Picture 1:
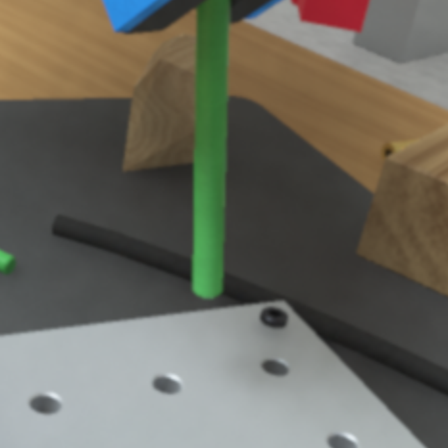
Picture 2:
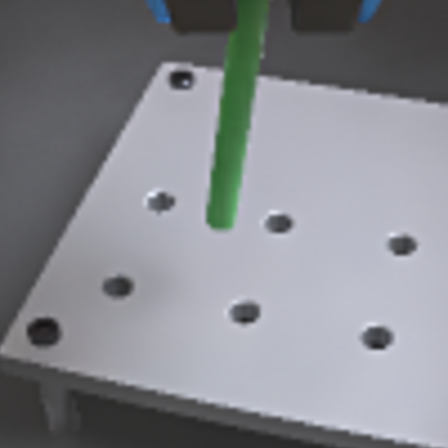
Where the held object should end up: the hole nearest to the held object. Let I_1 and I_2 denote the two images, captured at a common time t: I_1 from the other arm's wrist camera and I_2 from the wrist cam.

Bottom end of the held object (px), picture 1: (207, 291)
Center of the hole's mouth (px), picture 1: (167, 383)
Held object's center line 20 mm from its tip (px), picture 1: (210, 167)
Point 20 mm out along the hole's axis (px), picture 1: (189, 275)
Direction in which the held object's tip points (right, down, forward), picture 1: [0.00, 0.83, 0.55]
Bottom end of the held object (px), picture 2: (220, 221)
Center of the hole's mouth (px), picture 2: (244, 311)
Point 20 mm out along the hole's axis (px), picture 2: (241, 213)
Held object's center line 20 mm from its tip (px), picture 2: (234, 121)
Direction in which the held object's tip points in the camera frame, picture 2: [-0.12, 0.70, 0.71]
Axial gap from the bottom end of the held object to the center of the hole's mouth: 17.1 mm
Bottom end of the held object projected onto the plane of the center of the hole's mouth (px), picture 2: (224, 304)
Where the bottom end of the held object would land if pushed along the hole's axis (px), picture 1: (187, 383)
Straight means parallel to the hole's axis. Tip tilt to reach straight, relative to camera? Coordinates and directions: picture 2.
7° toward the camera.
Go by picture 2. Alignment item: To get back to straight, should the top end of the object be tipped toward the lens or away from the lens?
The top end should be tipped 7° away from the lens.
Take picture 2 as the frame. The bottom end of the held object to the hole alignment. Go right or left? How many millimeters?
3.0 mm right
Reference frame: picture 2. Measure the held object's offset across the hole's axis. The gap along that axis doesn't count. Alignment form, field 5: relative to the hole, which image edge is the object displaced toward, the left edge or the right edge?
Left edge
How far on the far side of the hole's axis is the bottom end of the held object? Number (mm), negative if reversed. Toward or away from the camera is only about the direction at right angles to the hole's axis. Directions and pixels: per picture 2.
1.6
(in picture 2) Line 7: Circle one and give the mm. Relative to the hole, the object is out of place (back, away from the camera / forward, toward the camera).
Back, away from the camera, 1.6 mm
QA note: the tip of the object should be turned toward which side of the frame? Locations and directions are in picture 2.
Right
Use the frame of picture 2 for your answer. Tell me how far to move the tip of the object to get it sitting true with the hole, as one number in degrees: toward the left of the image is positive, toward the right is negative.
-7°
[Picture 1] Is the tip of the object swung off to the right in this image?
Yes.
